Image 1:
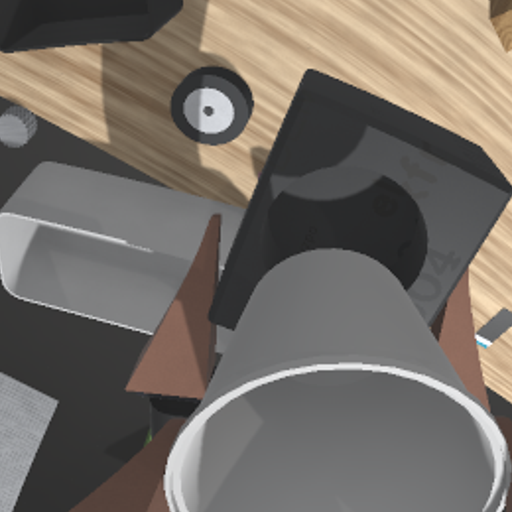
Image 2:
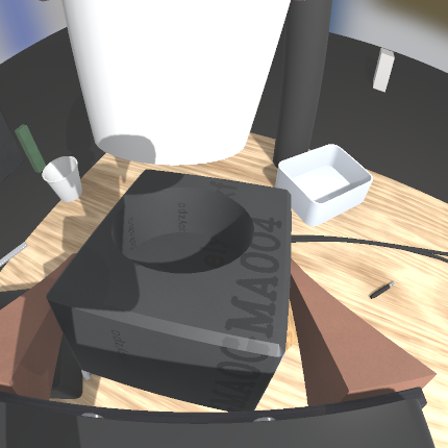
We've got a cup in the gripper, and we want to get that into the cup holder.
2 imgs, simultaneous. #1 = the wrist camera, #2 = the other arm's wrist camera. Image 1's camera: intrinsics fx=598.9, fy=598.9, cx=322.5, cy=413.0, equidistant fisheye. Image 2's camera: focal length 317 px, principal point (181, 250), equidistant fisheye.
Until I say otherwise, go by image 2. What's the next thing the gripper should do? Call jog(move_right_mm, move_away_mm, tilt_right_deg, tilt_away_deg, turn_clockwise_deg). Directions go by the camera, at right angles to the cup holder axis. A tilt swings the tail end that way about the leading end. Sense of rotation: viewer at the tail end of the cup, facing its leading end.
jog(3.5, 5.6, -2, 0, 0)
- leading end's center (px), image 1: (328, 322)
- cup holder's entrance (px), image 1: (344, 245)
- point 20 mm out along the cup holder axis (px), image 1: (345, 277)
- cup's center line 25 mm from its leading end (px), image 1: (332, 387)
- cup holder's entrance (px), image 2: (182, 222)
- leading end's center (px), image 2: (170, 132)
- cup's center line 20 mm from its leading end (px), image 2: (172, 58)
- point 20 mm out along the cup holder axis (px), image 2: (183, 169)
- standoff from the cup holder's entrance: 34 mm
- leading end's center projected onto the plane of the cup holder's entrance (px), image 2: (172, 232)
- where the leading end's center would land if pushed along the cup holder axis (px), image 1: (329, 261)
